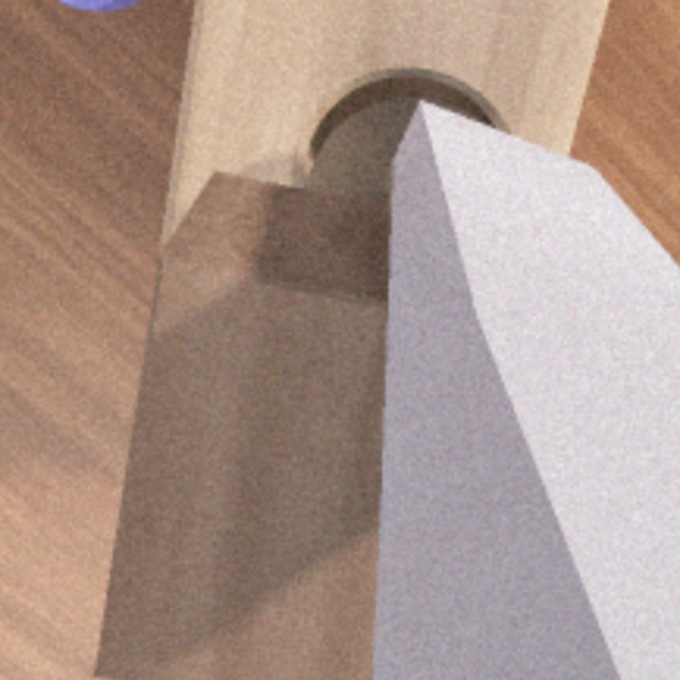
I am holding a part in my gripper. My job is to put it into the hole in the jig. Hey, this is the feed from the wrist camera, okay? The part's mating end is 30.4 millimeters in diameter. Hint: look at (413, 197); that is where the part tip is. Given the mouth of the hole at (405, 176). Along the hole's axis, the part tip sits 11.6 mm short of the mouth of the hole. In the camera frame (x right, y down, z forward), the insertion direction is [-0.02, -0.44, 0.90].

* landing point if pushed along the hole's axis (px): (411, 167)
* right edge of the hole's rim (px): (506, 170)
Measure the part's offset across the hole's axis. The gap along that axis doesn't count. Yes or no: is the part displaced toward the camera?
Yes
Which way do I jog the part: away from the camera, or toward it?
away
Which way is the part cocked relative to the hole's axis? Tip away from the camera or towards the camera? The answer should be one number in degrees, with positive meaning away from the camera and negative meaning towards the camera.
7
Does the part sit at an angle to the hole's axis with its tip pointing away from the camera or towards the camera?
away
